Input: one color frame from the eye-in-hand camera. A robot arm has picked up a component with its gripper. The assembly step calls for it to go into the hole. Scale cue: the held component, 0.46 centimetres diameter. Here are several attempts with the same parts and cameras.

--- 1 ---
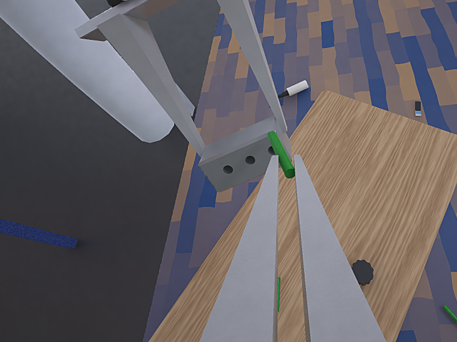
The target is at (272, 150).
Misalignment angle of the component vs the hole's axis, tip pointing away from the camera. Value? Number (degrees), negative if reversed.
2

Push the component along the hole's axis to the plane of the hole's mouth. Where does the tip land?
(272, 131)

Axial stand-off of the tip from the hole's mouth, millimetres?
4.5 mm

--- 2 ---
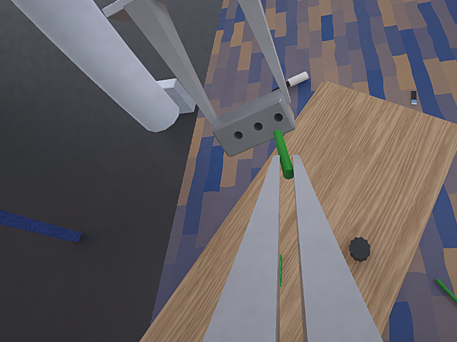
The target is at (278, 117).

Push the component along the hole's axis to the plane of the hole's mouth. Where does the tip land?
(278, 112)

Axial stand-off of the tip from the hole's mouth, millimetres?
30.0 mm

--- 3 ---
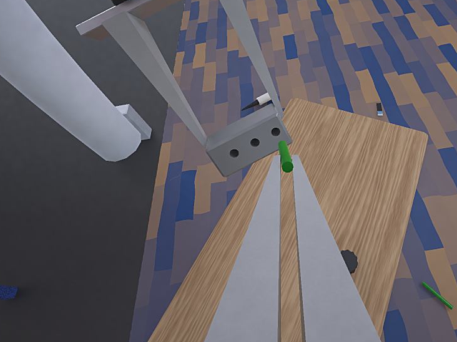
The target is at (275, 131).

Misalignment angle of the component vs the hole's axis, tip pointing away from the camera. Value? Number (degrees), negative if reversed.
12

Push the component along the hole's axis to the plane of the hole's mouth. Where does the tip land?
(276, 129)

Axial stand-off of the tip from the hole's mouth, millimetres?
23.9 mm
